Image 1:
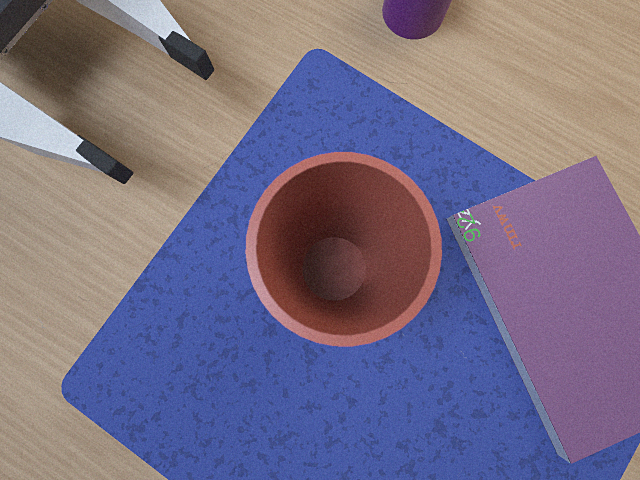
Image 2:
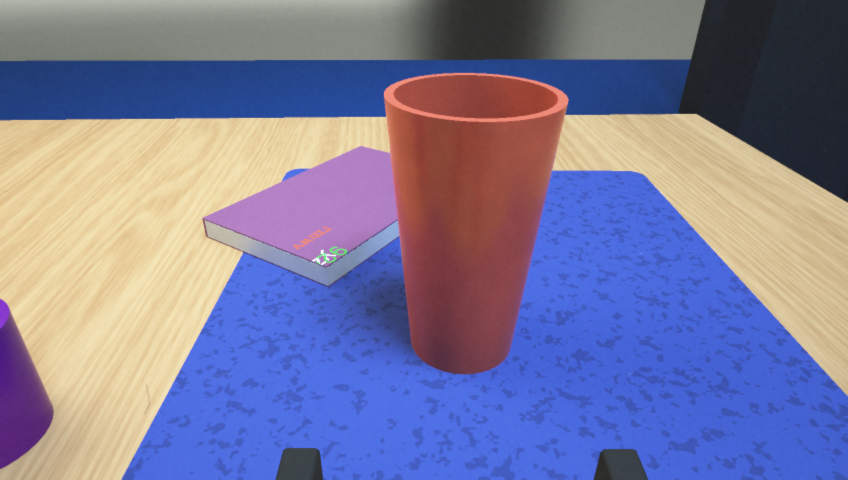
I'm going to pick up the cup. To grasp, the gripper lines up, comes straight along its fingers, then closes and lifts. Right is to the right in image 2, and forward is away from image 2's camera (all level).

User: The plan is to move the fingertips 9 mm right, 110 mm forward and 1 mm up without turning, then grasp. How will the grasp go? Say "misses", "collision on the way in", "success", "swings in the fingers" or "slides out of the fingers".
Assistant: success
